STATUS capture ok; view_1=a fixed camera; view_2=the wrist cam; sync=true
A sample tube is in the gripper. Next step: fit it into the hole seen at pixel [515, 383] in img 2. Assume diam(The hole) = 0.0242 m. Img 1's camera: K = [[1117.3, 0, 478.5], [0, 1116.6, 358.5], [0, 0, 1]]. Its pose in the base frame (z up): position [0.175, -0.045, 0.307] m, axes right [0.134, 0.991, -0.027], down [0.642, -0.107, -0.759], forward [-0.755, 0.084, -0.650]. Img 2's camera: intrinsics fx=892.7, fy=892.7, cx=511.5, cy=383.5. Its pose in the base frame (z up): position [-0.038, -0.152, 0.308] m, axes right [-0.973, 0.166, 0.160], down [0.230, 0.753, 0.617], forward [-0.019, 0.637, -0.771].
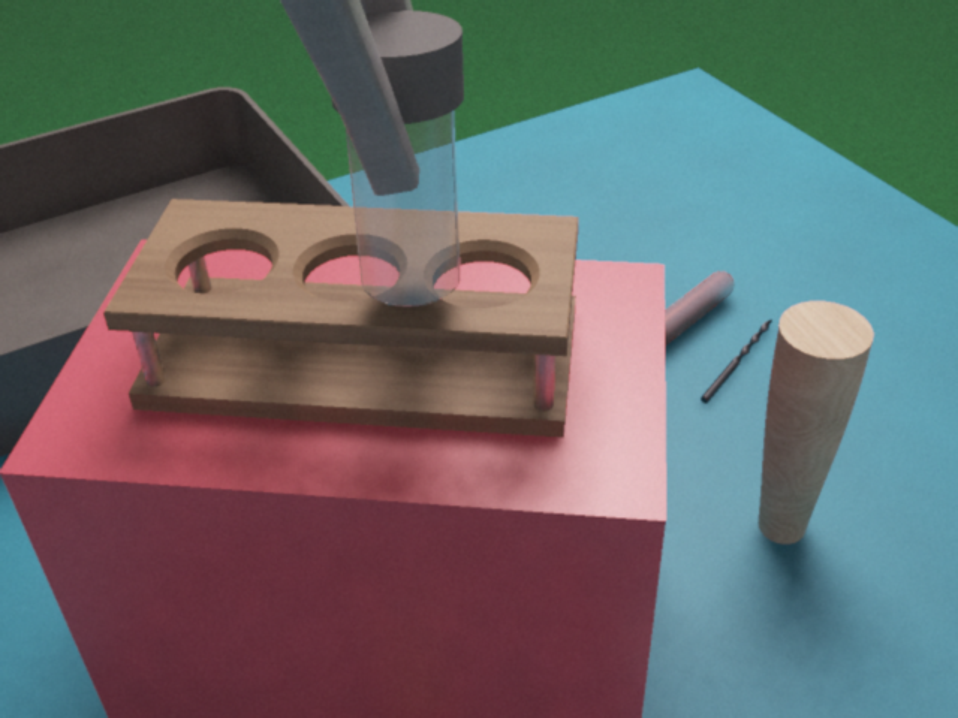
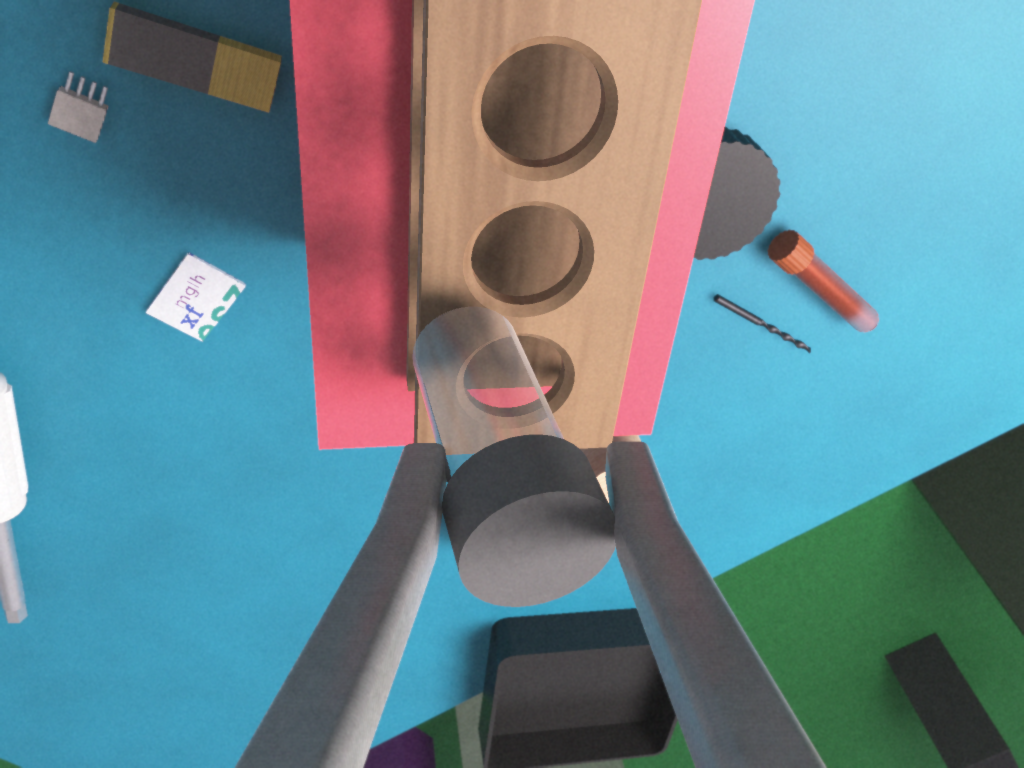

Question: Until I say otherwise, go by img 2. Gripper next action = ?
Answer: Tilt the sample tube's back end 5° to the left, pivoting on its leading end. Move the sample tube 9.4 mm to the right and 17.6 mm further from the camera. Then slide it straight in.
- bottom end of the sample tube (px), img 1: (411, 282)
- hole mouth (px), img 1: (481, 272)
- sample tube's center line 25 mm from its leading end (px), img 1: (404, 184)
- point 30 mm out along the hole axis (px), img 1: (478, 164)
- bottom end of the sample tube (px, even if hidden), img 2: (464, 349)
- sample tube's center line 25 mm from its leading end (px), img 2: (492, 423)
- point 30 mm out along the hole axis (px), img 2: (539, 472)
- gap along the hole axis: 6.2 mm
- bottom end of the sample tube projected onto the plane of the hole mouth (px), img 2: (461, 332)
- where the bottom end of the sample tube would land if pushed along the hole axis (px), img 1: (412, 303)
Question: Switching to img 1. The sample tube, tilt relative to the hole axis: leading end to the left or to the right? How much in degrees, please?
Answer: 0°
